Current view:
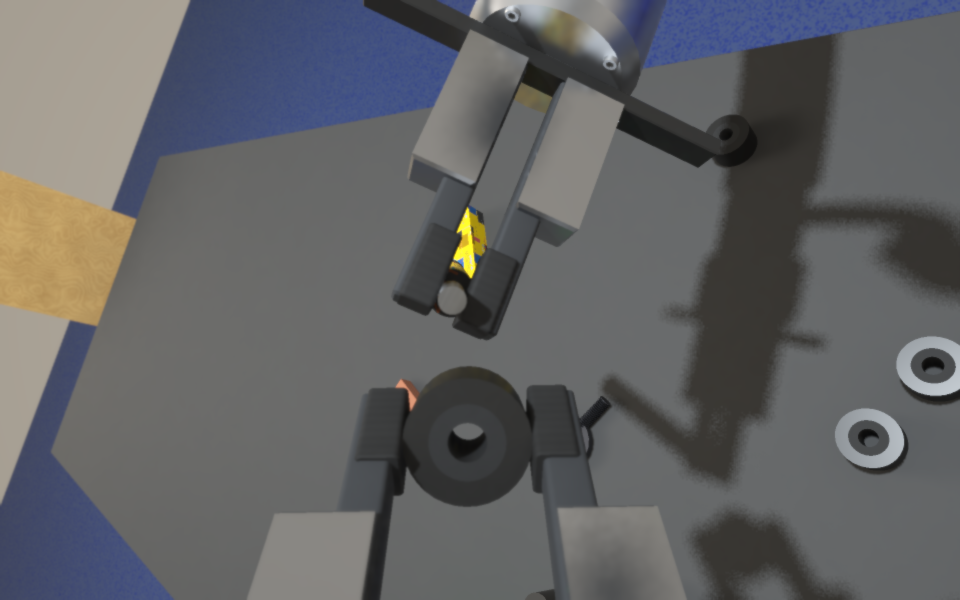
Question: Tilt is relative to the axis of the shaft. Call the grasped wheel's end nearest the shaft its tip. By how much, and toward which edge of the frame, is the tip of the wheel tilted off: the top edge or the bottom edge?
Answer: 3° toward the bottom edge
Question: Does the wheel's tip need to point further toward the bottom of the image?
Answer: No
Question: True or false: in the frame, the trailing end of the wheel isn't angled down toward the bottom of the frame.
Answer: True
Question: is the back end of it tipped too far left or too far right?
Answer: left
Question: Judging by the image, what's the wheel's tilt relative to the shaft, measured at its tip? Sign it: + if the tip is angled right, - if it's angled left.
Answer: 3°
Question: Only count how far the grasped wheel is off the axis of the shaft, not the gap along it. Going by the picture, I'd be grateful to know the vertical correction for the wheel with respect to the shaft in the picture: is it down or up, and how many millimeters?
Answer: Up, 33 mm
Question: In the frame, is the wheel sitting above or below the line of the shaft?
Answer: Below
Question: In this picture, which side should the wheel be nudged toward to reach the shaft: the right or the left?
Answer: It should be nudged toward the left.
